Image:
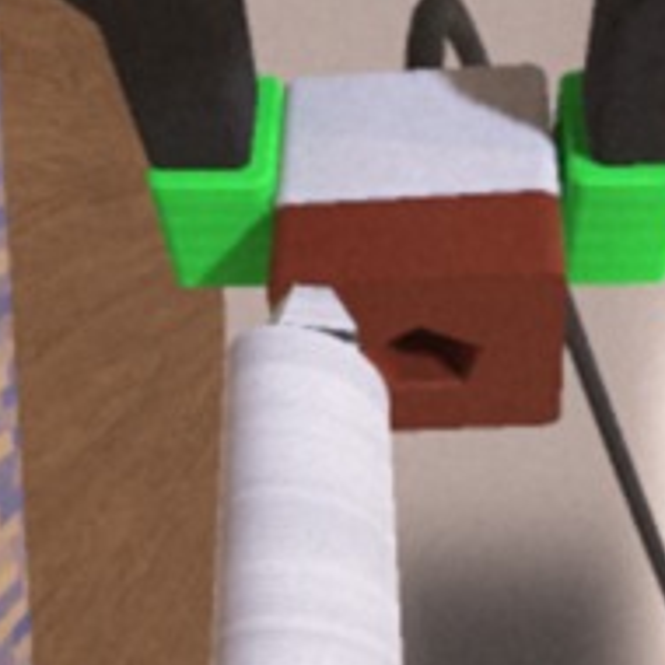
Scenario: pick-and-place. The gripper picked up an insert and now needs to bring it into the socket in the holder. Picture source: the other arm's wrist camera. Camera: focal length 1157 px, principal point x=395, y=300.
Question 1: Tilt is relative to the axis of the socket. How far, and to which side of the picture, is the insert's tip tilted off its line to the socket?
3° to the left

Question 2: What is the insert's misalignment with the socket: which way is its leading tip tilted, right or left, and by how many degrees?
Left, 3 degrees

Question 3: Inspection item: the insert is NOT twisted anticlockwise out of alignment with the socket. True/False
False

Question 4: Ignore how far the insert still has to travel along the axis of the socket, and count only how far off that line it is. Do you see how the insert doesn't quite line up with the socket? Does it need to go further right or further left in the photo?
It needs to go further right.

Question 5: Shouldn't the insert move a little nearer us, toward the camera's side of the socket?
No
